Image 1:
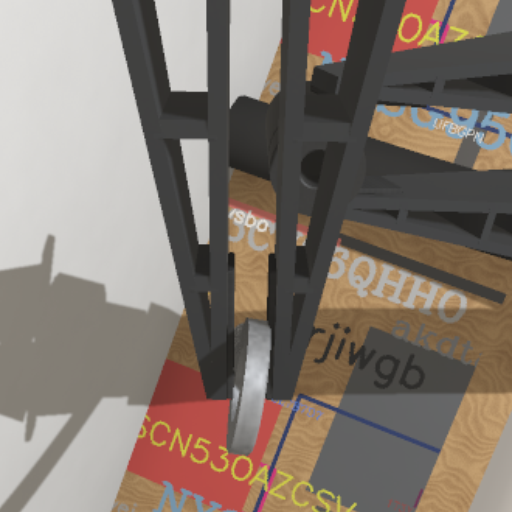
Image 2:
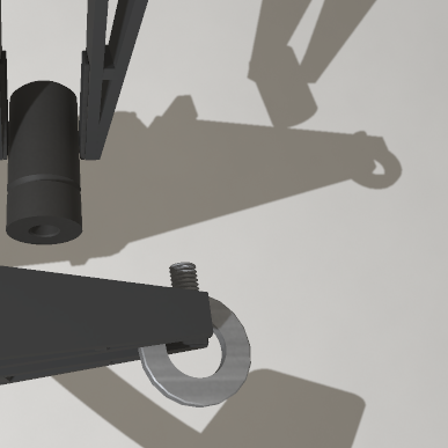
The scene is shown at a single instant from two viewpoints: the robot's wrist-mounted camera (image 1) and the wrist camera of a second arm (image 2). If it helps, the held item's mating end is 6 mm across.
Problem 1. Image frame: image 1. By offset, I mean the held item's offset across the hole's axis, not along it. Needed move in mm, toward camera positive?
27.6 mm
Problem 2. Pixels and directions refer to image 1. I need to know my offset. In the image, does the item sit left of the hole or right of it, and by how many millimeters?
Left of it, 15.5 mm
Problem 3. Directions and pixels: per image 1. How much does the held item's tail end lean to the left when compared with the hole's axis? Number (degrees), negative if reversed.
-0.2
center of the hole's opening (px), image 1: (317, 169)
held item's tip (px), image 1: (247, 335)
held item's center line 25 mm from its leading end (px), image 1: (248, 411)
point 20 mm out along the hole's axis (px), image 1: (328, 207)
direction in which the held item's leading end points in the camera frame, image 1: [-0.01, -0.53, 0.85]
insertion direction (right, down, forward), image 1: [-0.01, -0.52, 0.85]
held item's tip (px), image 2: (182, 266)
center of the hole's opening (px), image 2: (44, 231)
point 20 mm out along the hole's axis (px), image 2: (44, 324)
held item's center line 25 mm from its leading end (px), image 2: (199, 385)
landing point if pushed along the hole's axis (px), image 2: (179, 242)
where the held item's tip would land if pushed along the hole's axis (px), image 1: (247, 322)
